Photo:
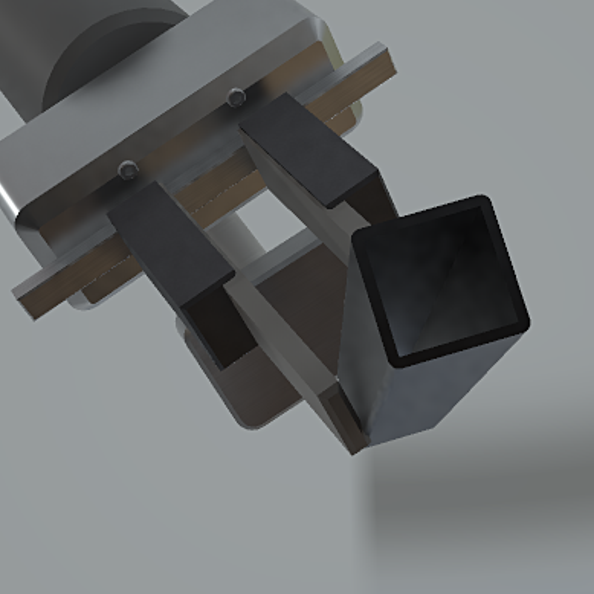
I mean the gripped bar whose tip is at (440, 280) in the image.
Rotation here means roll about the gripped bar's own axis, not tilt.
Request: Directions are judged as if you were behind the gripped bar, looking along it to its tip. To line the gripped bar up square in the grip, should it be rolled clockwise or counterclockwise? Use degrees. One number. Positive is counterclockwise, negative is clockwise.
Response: -19
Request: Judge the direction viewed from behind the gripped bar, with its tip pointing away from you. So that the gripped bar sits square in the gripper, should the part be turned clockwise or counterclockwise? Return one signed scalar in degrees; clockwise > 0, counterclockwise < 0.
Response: 19
